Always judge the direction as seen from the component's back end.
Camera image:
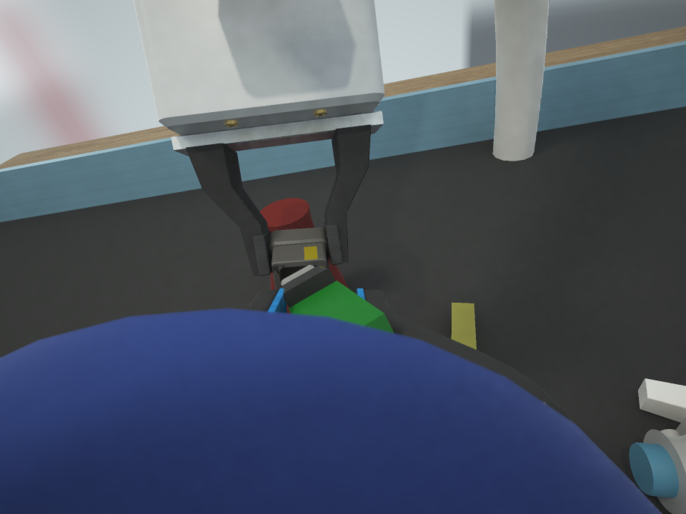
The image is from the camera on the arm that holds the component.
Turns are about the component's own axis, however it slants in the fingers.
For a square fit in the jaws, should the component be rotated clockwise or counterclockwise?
Clockwise
